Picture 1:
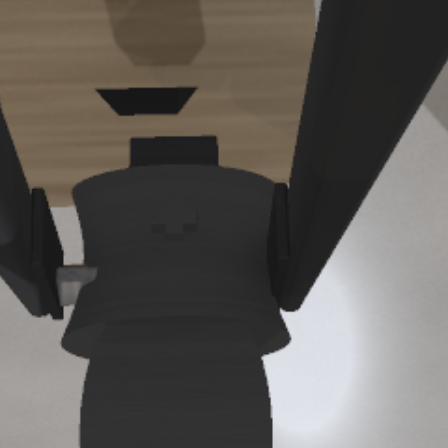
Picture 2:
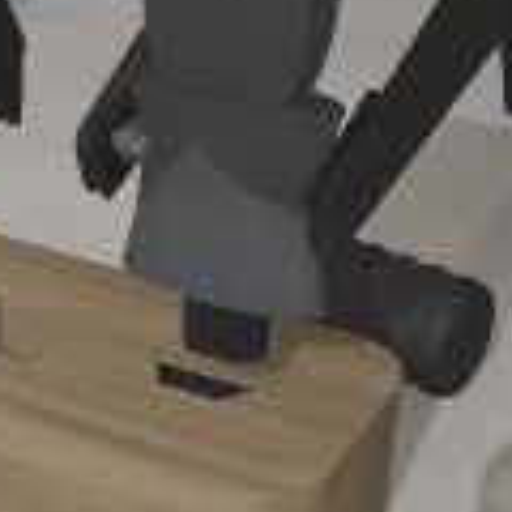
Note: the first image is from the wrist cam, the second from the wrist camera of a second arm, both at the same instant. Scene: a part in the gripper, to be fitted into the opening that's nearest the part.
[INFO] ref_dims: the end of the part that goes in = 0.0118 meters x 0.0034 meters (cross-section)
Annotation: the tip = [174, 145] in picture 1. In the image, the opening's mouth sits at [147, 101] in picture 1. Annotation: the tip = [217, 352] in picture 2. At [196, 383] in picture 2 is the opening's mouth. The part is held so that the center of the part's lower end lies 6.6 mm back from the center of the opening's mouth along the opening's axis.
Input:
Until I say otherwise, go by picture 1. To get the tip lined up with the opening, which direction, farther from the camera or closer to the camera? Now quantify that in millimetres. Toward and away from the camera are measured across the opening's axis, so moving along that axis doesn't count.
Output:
closer, 2.0 mm

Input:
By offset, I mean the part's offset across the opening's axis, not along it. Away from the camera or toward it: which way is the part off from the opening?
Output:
away

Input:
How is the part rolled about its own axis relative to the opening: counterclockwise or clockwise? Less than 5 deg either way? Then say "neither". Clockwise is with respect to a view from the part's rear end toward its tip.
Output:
neither
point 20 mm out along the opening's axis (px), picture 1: [145, 203]
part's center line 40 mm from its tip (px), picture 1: [176, 380]
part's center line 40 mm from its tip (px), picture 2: [237, 37]
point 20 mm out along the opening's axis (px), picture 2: [204, 239]
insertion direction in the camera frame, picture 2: [-0.08, 0.92, 0.38]
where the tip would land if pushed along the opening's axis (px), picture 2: [214, 398]
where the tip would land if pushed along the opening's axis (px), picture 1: [173, 113]

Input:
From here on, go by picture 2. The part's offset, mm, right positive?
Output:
2.3 mm

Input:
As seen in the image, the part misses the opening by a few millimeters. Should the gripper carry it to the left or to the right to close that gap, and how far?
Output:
To the left, 2.3 mm
